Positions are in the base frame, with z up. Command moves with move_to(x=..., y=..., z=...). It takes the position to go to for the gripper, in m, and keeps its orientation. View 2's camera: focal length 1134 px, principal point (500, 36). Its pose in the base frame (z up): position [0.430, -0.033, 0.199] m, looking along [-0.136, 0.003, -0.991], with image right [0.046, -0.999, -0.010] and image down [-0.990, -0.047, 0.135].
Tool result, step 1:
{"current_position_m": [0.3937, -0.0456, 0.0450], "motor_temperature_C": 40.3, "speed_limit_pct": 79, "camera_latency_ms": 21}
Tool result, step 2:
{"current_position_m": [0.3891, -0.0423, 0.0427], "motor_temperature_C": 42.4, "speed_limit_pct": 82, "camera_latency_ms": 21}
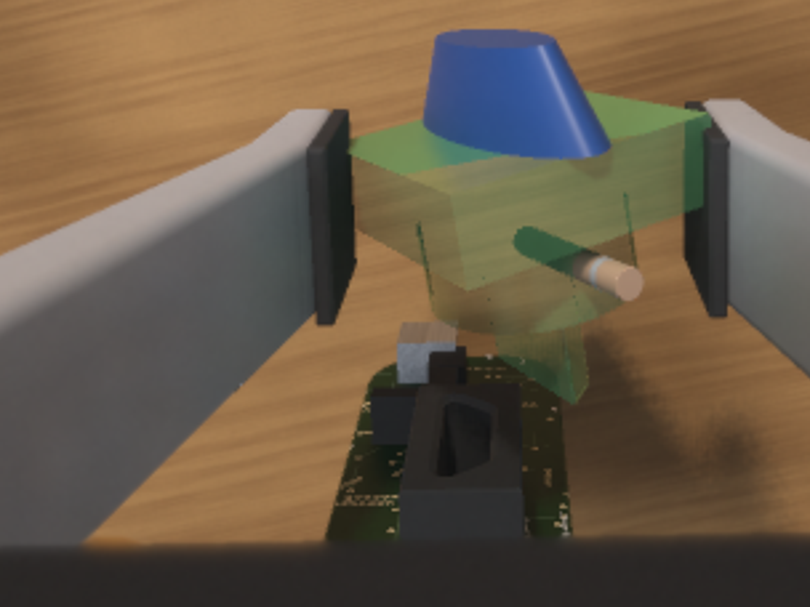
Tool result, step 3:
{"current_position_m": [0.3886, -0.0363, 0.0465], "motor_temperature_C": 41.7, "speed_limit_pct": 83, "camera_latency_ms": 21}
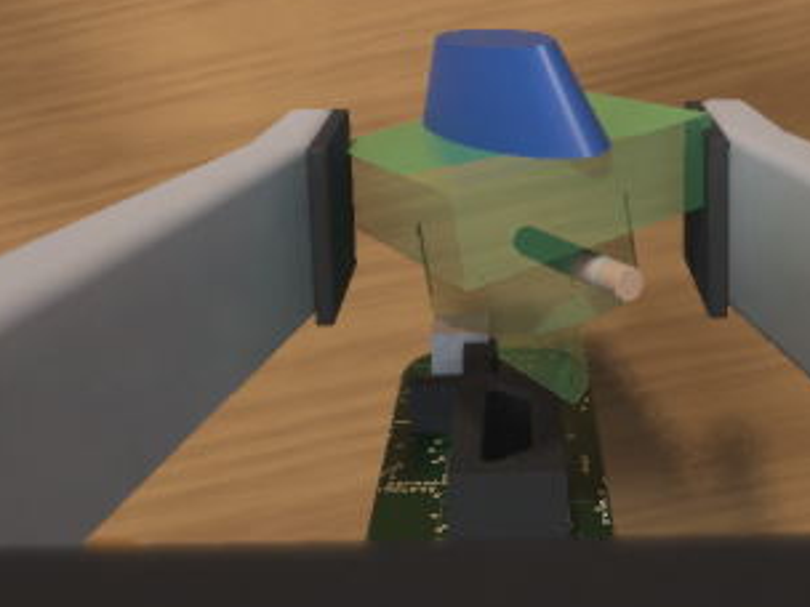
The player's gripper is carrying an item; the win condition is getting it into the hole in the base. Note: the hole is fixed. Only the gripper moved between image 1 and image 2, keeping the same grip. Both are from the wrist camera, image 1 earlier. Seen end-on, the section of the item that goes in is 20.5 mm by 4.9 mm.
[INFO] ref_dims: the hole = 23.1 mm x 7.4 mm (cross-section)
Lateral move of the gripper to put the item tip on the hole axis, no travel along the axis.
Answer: move_to(x=0.3882, y=-0.0303, z=0.0341)
